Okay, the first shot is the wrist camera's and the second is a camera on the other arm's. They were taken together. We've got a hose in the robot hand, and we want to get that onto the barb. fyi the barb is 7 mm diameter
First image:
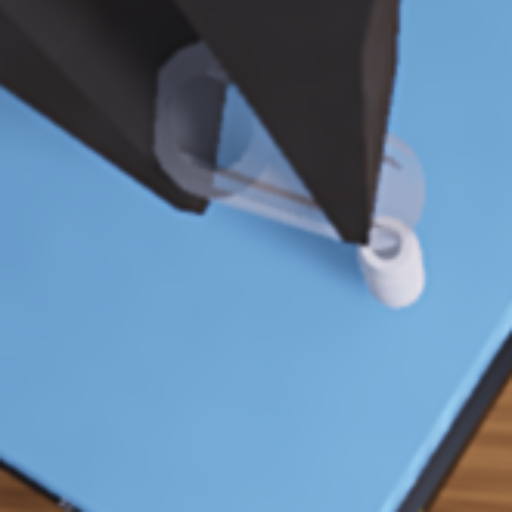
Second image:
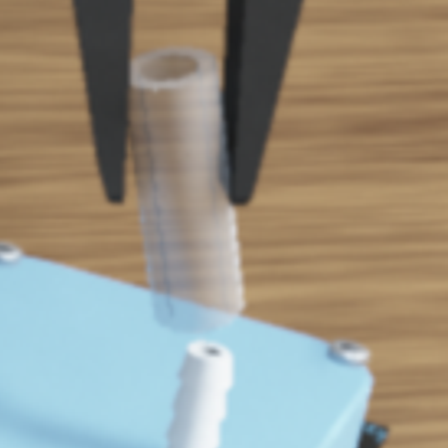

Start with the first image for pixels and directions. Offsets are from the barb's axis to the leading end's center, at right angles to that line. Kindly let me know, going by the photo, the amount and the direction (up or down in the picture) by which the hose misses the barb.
Up, 4.5 mm
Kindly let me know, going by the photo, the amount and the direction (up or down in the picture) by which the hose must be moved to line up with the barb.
Down, 4.5 mm
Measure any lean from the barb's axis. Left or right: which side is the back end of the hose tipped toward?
Left
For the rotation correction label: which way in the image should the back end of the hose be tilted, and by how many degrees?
Right, 19°
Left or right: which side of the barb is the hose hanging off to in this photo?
left
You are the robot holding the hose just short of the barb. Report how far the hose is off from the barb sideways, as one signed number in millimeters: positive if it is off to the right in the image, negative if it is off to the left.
-0.9 mm
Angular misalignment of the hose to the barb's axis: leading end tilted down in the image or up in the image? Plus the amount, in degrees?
up, 5°
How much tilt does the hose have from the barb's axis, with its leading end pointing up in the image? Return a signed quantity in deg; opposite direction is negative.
5
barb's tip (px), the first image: (386, 243)
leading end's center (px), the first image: (374, 190)
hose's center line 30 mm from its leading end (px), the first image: (239, 133)
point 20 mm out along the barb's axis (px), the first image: (373, 195)
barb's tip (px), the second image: (209, 350)
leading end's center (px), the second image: (198, 310)
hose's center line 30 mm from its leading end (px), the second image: (173, 102)
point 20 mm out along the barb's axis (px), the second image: (239, 205)
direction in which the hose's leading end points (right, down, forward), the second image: [0.14, 0.84, 0.53]
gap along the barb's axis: 3.7 mm
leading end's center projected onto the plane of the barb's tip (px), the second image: (193, 336)
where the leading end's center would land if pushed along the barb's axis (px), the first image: (376, 199)
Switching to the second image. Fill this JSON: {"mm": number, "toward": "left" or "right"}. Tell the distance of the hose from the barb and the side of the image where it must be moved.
{"mm": 2.4, "toward": "right"}
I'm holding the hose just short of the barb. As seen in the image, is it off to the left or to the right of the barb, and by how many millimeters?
To the left, 2.4 mm
